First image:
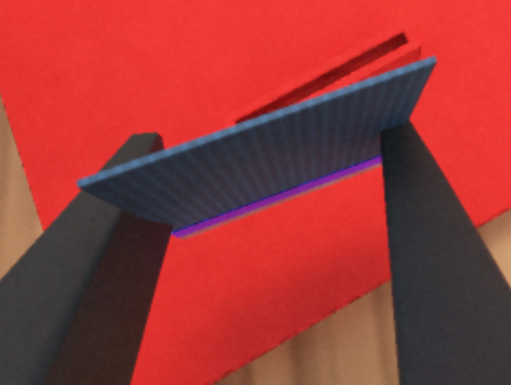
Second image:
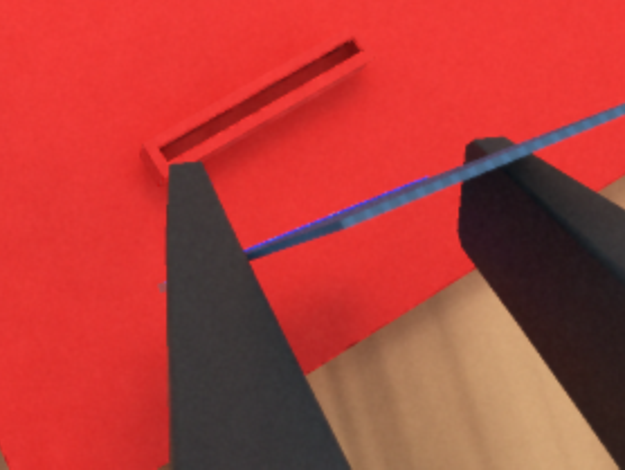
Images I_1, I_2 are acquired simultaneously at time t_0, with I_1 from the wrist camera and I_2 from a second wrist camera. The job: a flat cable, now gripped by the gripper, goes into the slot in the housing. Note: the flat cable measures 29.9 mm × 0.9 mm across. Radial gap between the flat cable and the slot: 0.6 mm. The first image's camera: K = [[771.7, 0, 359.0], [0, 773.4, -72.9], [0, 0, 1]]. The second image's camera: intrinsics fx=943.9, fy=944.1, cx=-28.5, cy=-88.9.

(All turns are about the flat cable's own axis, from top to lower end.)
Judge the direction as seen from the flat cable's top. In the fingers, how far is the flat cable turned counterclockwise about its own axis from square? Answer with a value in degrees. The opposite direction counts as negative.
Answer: +16
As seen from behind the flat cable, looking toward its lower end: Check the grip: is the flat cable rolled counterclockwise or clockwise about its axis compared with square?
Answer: counterclockwise
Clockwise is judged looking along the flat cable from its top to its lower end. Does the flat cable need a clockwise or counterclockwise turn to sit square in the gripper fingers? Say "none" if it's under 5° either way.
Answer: clockwise
